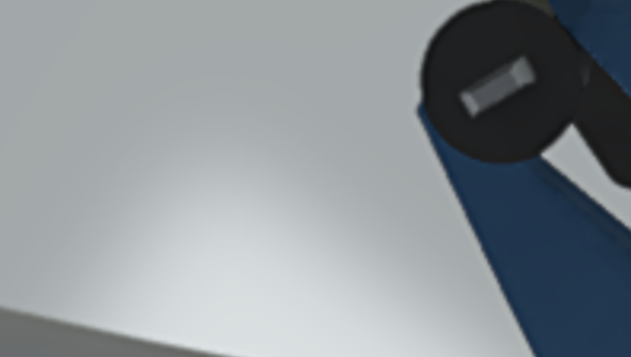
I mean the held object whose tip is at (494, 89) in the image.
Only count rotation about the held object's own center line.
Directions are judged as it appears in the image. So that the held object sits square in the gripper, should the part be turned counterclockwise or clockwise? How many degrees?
counterclockwise, 7°
